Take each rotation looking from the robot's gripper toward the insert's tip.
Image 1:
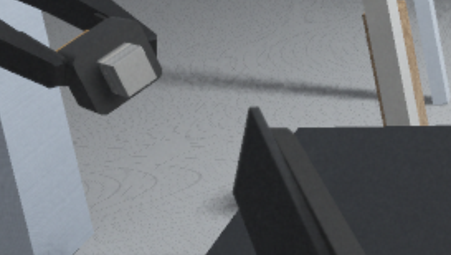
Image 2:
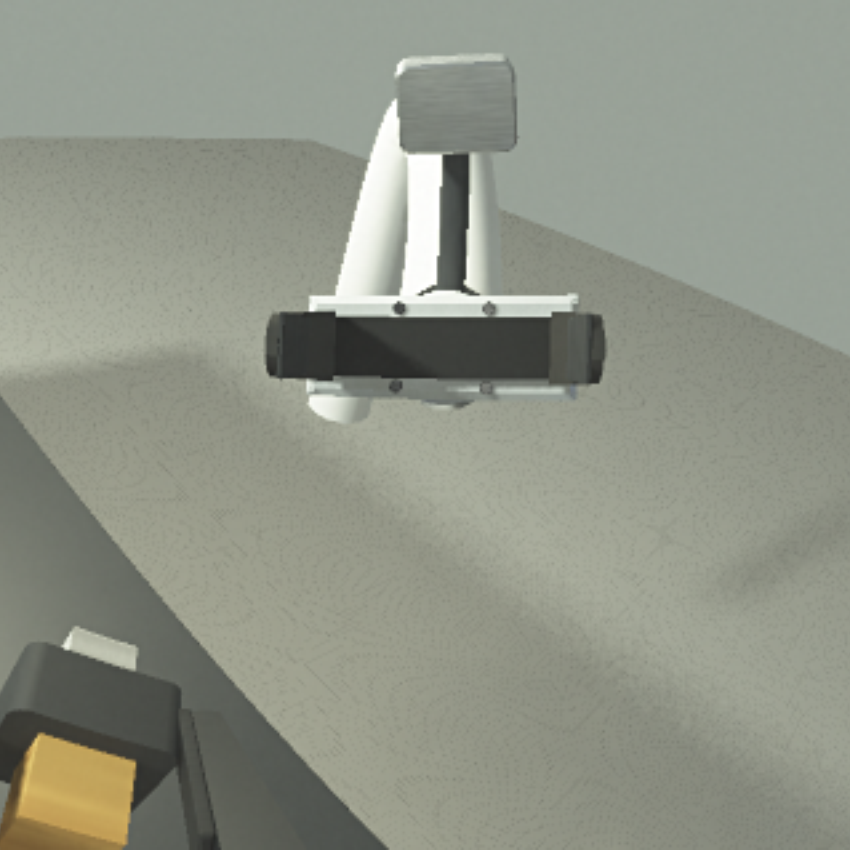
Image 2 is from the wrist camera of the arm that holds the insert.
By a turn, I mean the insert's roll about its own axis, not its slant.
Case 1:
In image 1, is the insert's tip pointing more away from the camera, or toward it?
toward

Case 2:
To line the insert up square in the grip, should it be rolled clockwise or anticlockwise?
anticlockwise
